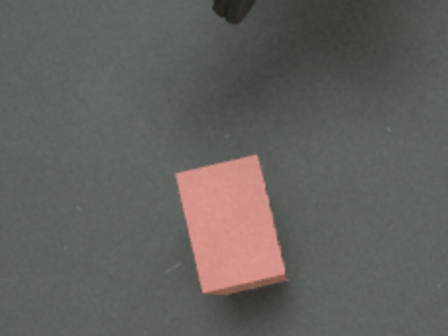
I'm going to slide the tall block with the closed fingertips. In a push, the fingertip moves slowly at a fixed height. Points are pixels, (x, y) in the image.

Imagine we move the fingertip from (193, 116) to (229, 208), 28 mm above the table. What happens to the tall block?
It slides along with almost no turn.
